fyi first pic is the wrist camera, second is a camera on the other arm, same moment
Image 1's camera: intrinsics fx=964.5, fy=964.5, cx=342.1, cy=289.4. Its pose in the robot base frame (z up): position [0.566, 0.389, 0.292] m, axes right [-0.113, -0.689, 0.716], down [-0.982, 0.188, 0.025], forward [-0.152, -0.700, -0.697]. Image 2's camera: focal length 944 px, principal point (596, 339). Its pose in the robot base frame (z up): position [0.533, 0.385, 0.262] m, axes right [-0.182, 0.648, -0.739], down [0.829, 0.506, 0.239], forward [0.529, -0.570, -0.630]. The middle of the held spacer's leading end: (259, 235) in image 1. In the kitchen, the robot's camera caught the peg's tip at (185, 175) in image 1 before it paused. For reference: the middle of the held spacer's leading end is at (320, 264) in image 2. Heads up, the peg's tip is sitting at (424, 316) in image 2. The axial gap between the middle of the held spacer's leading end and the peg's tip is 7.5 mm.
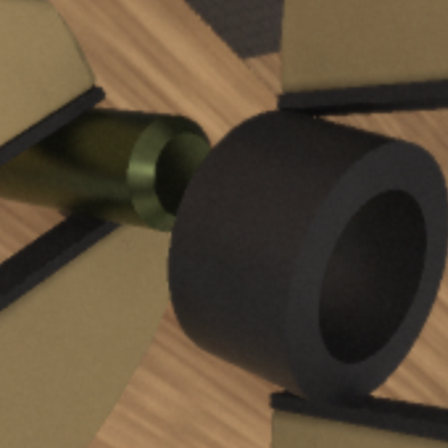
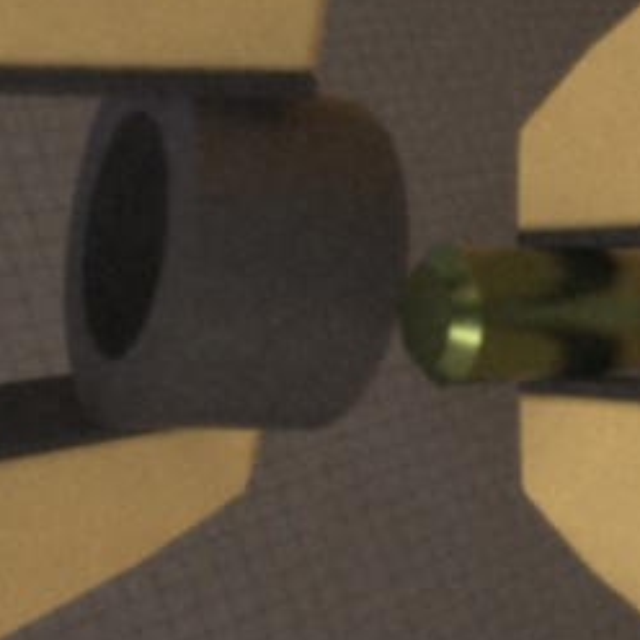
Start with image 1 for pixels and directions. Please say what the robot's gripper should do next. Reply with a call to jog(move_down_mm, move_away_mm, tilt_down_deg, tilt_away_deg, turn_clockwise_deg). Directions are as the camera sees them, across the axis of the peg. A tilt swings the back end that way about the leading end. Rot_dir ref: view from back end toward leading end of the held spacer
jog(-3.4, -0.8, -7, -2, 0)
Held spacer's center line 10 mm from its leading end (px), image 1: (372, 276)
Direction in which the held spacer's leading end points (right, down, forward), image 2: [0.72, 0.08, 0.69]
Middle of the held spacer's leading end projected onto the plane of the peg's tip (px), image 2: (438, 266)
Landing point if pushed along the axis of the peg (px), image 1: (186, 221)
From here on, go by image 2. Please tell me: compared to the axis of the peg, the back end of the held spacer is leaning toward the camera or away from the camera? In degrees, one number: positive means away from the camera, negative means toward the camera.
-3
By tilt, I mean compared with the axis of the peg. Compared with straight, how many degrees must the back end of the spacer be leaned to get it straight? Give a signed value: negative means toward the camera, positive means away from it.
+3°
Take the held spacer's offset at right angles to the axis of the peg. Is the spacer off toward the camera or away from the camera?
toward the camera
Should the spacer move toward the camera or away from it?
away
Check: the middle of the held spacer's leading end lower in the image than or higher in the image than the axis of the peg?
Higher
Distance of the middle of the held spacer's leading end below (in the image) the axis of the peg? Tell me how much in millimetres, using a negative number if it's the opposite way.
-3
